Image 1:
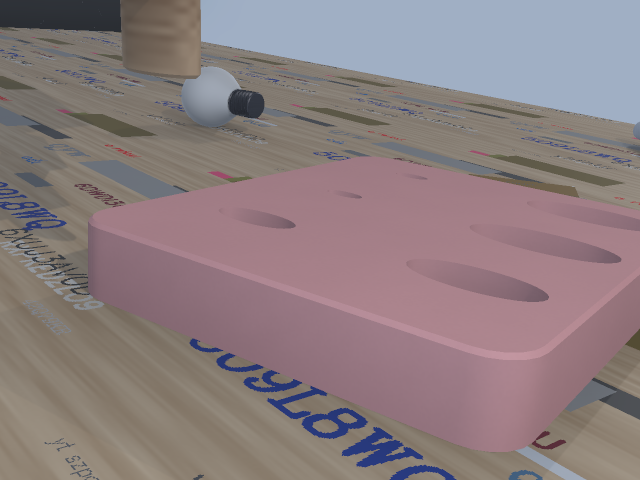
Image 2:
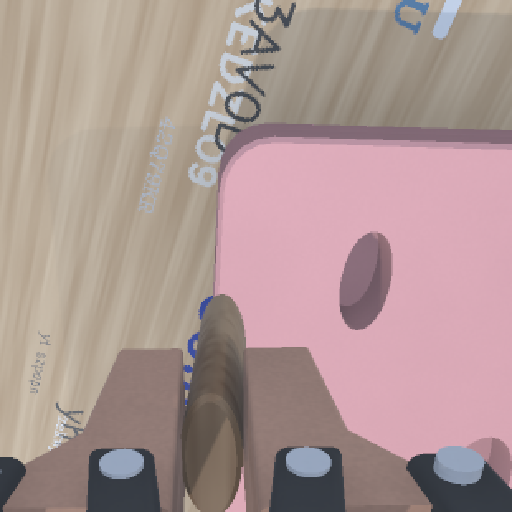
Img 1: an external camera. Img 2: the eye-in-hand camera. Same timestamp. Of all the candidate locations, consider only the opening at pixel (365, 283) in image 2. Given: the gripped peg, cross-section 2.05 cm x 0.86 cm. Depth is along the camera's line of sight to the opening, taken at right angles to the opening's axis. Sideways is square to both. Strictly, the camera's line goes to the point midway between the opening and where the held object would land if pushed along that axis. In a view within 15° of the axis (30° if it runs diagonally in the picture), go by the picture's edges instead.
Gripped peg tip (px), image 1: (161, 73)
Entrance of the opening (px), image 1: (256, 217)
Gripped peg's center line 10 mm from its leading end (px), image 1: (160, 24)
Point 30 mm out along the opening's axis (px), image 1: (263, 99)
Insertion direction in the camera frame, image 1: [-0.08, 0.95, 0.29]
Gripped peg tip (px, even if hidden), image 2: (222, 346)
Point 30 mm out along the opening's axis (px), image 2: (397, 340)
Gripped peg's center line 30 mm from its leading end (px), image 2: (213, 438)
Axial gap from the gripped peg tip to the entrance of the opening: 37.1 mm
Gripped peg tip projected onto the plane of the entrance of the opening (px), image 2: (219, 274)
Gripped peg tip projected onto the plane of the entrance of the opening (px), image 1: (157, 242)
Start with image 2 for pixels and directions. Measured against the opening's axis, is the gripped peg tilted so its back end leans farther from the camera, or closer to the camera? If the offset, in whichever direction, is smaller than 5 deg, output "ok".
ok
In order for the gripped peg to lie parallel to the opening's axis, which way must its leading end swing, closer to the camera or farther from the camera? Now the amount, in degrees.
Closer, 1.6 deg
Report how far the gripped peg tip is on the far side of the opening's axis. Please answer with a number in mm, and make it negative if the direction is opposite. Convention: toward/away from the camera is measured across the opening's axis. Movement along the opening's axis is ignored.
-13.5
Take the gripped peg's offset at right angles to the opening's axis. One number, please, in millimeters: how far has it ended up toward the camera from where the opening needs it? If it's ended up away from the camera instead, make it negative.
+13.5 mm
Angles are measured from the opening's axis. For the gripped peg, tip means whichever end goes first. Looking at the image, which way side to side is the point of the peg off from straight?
Right
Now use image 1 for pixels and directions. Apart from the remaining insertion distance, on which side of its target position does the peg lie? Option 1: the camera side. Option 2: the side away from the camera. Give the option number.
1
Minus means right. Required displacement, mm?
-23.1 mm
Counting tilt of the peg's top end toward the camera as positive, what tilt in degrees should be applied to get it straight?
-2.3°
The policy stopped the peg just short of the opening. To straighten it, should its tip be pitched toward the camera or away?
Its tip should be pitched toward the camera.
